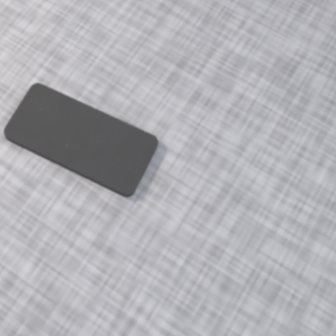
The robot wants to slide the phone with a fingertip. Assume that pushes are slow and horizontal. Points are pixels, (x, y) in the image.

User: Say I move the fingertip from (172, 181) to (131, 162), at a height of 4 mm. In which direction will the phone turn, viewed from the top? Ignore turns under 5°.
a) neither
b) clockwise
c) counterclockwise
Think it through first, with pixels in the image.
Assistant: In the image, it goes mostly left.
The center of mass is at (80, 138).
The push's line passes through the center of mass.
Pushing left, through the center of mass, slides it with almost no turn.
Answer: a
